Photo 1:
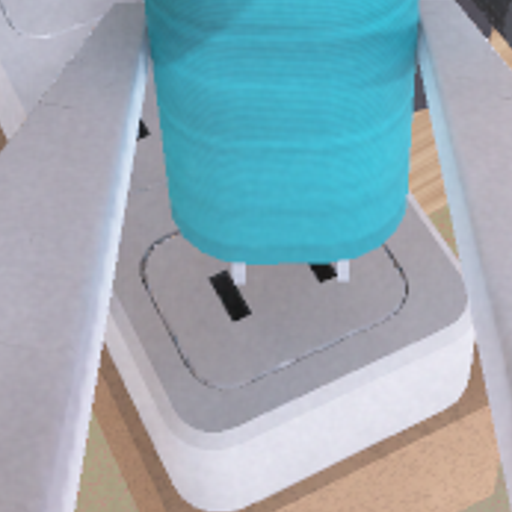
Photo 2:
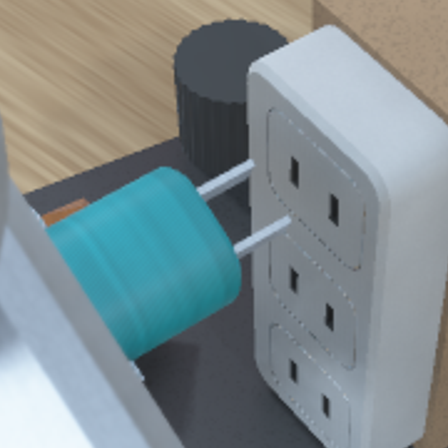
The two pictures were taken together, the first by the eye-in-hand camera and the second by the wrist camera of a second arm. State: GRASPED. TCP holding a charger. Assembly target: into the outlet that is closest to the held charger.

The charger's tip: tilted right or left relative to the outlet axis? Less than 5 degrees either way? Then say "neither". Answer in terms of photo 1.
neither

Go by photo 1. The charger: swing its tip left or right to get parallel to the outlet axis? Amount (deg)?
0 degrees

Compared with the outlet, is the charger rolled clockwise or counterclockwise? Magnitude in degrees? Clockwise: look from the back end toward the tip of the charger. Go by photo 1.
26 degrees clockwise

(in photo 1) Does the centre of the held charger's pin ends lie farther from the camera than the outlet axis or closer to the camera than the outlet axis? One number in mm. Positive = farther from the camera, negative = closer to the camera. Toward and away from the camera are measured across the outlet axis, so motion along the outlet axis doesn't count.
-5.3

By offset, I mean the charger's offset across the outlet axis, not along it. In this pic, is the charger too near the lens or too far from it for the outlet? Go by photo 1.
Too near

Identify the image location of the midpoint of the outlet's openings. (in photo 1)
(273, 276)

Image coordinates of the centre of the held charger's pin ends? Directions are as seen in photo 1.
(291, 262)

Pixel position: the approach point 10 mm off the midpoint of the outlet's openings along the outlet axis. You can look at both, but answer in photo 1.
(271, 233)

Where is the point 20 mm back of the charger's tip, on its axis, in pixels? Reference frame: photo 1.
(287, 165)

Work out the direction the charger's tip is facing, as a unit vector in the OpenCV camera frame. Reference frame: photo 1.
[0.02, 0.71, 0.71]

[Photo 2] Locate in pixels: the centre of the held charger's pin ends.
(268, 195)

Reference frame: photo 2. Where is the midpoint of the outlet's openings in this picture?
(314, 190)

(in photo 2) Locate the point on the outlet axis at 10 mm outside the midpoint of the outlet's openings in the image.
(273, 213)

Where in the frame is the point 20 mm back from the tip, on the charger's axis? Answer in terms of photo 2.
(183, 243)

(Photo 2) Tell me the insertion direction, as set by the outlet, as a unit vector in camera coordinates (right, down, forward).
[0.79, -0.51, 0.34]

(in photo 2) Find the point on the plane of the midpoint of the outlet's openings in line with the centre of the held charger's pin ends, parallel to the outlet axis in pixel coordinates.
(315, 170)

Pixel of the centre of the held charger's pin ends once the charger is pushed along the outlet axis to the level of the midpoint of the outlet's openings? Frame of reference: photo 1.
(292, 310)

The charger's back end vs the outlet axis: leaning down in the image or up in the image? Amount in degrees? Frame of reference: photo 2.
1 degree down

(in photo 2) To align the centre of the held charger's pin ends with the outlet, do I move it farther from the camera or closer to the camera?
farther
